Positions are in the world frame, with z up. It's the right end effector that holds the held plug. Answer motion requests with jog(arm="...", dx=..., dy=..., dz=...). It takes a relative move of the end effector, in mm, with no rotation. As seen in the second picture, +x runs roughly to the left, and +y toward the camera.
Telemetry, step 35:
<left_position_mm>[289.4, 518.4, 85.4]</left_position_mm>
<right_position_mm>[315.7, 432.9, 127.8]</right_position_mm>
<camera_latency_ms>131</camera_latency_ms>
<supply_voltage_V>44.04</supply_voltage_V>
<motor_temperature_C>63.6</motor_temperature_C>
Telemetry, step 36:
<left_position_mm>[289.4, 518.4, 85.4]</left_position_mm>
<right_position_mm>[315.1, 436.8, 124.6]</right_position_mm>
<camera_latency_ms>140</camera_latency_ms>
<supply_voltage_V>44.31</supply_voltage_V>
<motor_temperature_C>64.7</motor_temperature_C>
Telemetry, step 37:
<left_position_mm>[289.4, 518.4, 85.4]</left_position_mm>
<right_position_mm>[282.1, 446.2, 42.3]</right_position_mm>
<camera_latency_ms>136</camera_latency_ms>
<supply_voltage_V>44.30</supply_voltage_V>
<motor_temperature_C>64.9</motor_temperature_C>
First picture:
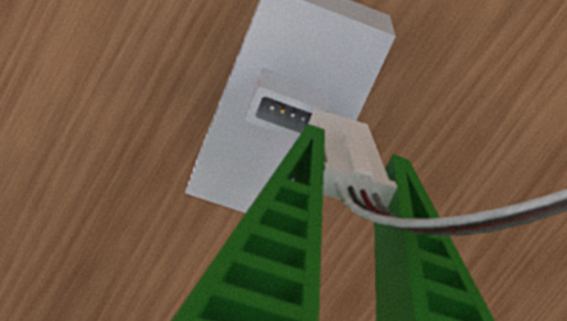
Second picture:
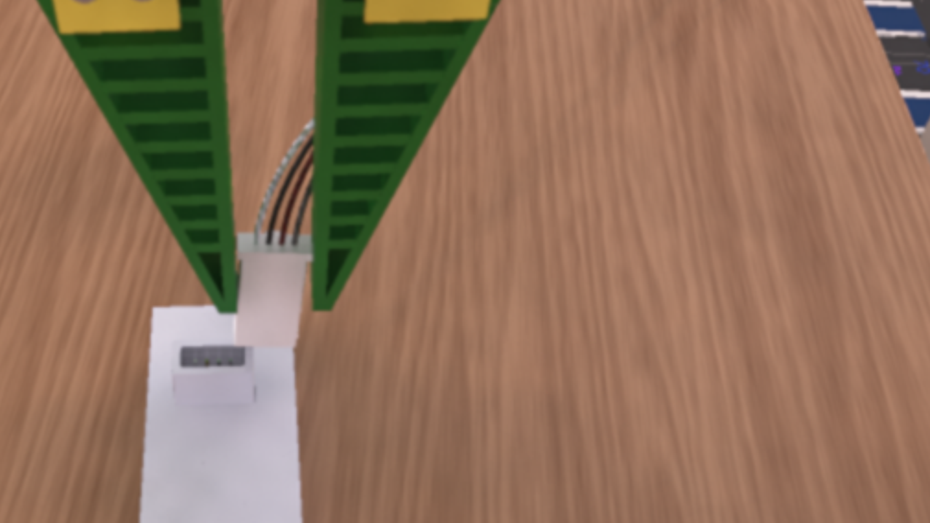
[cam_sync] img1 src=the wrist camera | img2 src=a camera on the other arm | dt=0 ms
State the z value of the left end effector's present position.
85.4
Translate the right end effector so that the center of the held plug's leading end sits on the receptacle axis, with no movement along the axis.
jog(arm="right", dx=11.0, dy=2.8, dz=0.0)
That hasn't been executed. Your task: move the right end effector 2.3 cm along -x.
jog(arm="right", dx=-23.0, dy=0.0, dz=0.0)
